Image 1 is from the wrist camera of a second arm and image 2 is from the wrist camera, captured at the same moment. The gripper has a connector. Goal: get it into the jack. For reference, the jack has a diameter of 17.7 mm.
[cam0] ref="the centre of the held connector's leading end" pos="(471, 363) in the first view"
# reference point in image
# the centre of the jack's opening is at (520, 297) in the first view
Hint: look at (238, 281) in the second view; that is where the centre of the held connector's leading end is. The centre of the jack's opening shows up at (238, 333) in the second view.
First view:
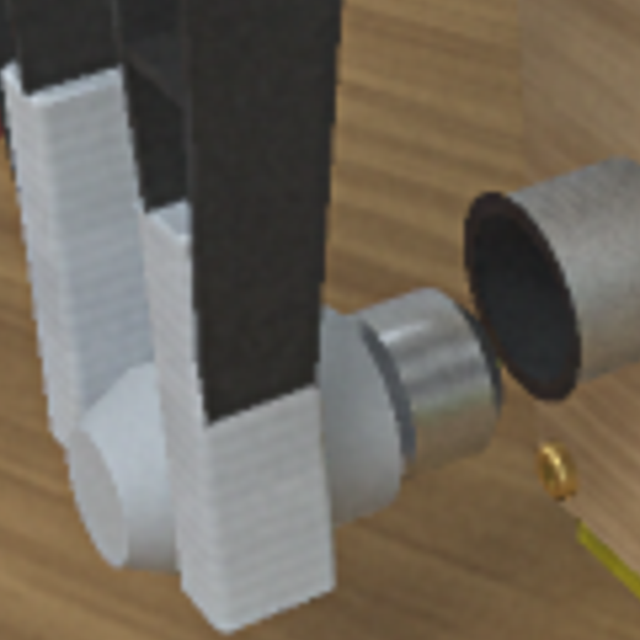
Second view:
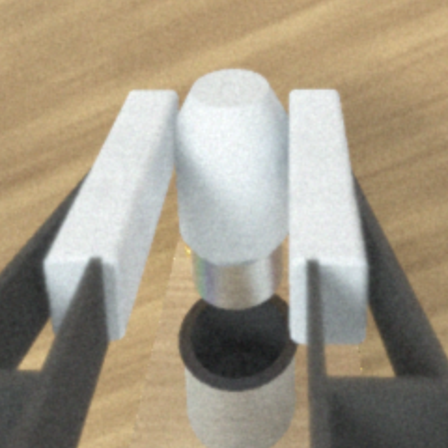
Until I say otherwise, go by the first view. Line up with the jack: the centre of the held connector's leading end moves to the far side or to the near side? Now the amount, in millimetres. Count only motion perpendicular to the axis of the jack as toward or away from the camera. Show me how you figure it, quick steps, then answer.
The first view: tip at (471, 363), jack at (520, 297)
The second view: tip at (238, 281), jack at (238, 333)
Let g be the gap along the axis, d the offset away from the first view's camera, and s the offset downward in the first view
s ≈ 4.4 mm
In the first view it looks 6.8 mm out along the axis: 0.9 g + 0.43 d = 6.8
In the second view it looks 0.3 mm across the axis (right is positive): 0.86 d - 0.5 s = 0.3
Solving: g = 6.2 mm, d = 2.9 mm
Final answer: near side, 2.9 mm

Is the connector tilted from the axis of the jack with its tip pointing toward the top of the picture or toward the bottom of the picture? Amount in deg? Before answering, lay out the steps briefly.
Tip at (471, 363)
30 mm back along its center line: (200, 460)
If it were straight, that would be at (201, 466)
The difference has a component of 5.7 px toward the top of the picture
At about 10.63 px/mm, that's 5.7 / 10.63 = 0.5 mm
Its tail end leans asin(0.5 / 30) = 1° that way, so its tip points toward the bottom of the picture
Final answer: down, 1°

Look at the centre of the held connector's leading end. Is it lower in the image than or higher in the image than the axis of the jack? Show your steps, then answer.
Tip at (471, 363), jack at (520, 297)
Gap along the axis ≈ 6.2 mm
Pushed straight in, it lands at (524, 343)
Its miss has a component of 44.1 px toward the bottom of the picture
Scale that way ≈ 10.01 px/mm
Offset = 44.1 / 10.01 = 4.4 mm
Final answer: lower

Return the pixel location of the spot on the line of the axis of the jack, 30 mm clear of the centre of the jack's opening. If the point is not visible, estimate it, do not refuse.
(253, 396)

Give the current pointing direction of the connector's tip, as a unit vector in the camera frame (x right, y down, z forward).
[0.85, -0.24, 0.47]

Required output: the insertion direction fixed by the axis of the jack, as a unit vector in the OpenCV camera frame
[0.85, -0.26, 0.46]

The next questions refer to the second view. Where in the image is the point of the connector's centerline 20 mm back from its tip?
(234, 190)

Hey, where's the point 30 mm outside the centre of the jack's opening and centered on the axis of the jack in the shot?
(233, 188)

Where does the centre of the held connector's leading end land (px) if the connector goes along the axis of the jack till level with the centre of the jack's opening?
(239, 308)

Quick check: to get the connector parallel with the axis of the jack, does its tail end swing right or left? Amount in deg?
0°
